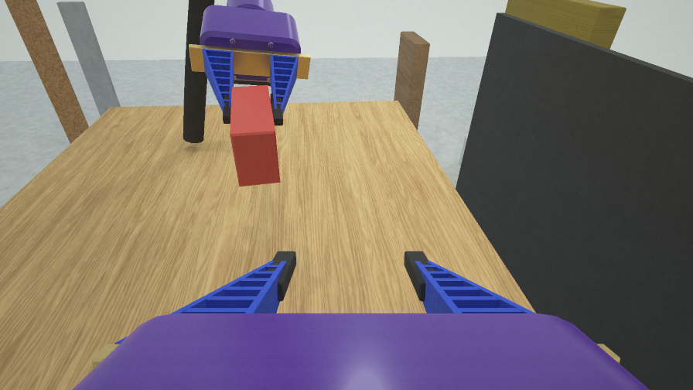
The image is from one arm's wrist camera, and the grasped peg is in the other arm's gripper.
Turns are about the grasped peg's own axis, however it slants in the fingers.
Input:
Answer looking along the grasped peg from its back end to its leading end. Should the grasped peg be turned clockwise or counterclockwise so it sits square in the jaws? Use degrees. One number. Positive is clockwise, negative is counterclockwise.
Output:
-6.7
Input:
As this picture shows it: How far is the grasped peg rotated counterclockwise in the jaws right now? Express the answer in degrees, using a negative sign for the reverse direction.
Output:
6.7
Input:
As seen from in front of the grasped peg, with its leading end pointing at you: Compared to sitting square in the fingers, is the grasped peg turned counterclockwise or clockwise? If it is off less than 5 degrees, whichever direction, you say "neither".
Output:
Counterclockwise
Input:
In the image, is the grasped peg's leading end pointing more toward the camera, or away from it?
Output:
Toward
